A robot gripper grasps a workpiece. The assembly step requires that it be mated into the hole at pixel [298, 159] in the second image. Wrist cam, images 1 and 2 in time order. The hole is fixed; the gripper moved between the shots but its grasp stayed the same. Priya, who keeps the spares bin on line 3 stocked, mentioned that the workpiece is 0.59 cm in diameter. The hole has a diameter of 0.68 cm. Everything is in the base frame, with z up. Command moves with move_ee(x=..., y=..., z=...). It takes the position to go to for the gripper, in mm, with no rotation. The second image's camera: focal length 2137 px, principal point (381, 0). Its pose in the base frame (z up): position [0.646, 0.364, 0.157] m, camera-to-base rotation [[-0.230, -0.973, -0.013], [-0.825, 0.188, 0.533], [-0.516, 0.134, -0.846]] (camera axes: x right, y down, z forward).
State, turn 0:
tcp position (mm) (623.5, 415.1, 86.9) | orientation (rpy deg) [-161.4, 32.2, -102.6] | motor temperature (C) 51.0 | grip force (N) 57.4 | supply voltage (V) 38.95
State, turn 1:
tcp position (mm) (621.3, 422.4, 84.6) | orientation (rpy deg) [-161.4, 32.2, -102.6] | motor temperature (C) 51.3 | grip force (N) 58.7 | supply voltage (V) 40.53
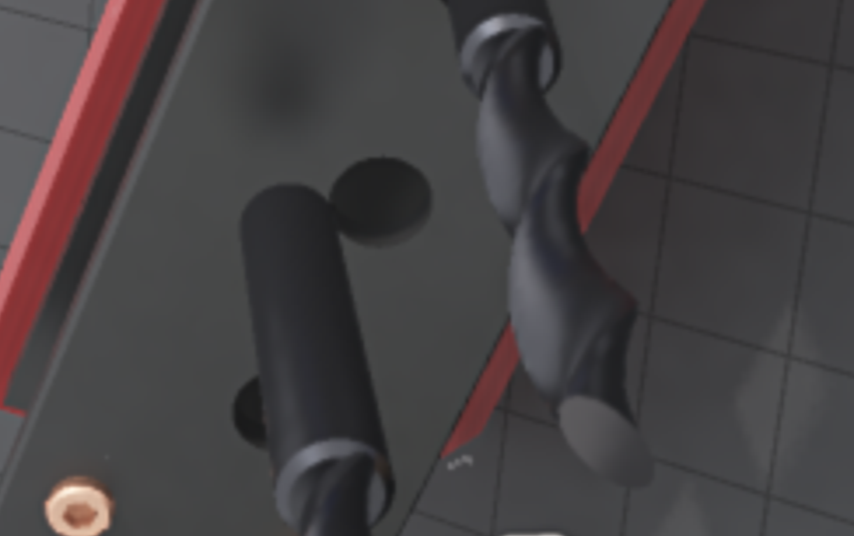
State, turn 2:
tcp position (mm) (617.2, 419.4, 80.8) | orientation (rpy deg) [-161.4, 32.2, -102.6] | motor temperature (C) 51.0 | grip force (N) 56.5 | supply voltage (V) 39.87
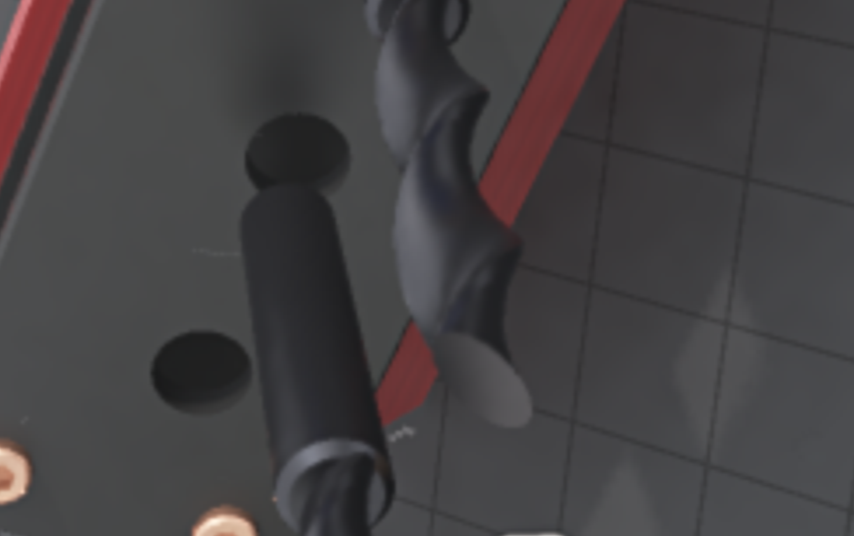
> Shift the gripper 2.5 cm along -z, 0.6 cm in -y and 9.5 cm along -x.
move_ee(x=522.2, y=413.4, z=55.8)
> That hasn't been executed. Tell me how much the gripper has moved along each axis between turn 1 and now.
(-4.1, -3.0, -3.8)
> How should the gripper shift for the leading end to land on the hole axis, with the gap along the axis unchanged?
move_ee(x=616.9, y=418.8, z=80.3)
